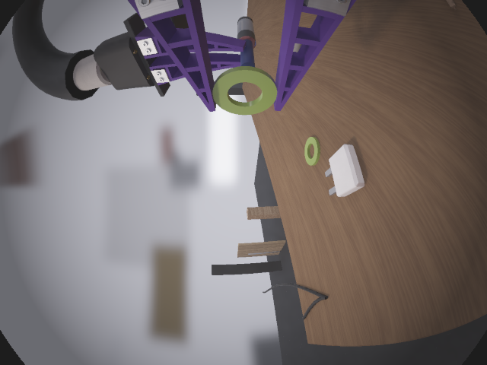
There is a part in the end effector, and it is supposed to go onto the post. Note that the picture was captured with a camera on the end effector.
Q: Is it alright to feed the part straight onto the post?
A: Yes. It's lined up and straight, so guide it straight on.
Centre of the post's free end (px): [247, 68]
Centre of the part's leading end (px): [244, 90]
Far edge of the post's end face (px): [247, 73]
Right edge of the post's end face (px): [255, 67]
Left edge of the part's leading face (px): [213, 92]
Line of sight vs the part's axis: 42 deg
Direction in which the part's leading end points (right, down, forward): [-0.01, -0.95, 0.31]
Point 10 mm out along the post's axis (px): [248, 75]
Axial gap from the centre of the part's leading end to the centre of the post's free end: 26.4 mm
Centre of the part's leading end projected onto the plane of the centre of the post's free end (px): [244, 68]
